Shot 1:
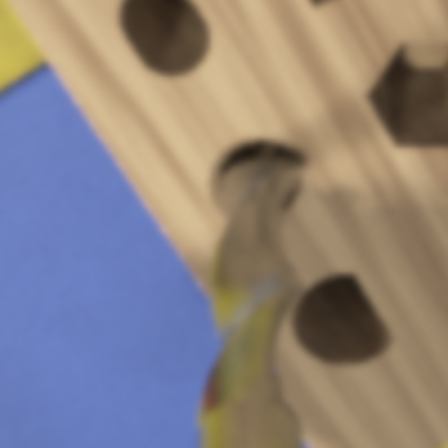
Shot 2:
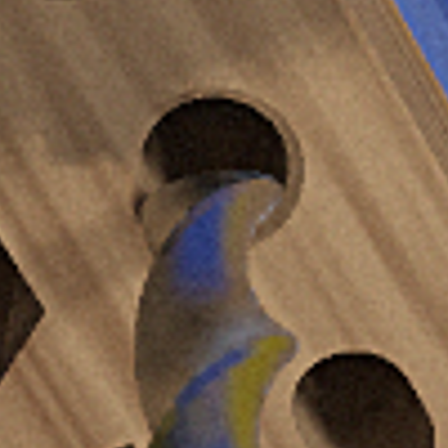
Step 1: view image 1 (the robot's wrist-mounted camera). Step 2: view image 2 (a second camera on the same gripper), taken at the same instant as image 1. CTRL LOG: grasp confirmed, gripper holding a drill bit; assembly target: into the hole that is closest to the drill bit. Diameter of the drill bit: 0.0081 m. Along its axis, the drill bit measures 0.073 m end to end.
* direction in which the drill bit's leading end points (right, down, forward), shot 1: [0.11, -0.64, 0.76]
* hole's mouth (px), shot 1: (261, 183)
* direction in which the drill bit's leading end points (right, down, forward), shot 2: [0.05, -0.35, 0.94]
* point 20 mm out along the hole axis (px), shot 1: (258, 291)
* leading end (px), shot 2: (212, 202)
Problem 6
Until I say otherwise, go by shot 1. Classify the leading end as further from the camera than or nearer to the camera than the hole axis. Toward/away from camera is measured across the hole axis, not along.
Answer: nearer
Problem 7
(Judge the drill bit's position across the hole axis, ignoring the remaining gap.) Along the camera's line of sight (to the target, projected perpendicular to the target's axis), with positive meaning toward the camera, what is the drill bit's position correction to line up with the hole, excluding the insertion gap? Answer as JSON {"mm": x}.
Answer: {"mm": -1}
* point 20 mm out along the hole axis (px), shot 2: (213, 328)
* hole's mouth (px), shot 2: (214, 172)
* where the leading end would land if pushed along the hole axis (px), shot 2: (212, 194)
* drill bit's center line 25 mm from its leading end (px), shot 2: (217, 399)
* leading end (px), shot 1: (262, 176)
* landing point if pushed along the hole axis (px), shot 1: (262, 170)
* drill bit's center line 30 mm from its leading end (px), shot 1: (253, 358)
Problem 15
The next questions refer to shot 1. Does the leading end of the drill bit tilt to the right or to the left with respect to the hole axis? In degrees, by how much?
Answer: right, 0.8°
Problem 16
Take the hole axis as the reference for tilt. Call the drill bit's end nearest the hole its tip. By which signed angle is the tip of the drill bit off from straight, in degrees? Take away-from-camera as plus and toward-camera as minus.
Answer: -1.6°
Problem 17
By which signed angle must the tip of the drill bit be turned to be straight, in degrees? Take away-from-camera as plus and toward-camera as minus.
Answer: +1.6°
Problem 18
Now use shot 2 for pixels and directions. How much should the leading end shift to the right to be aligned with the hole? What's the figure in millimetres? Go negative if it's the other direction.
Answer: 0
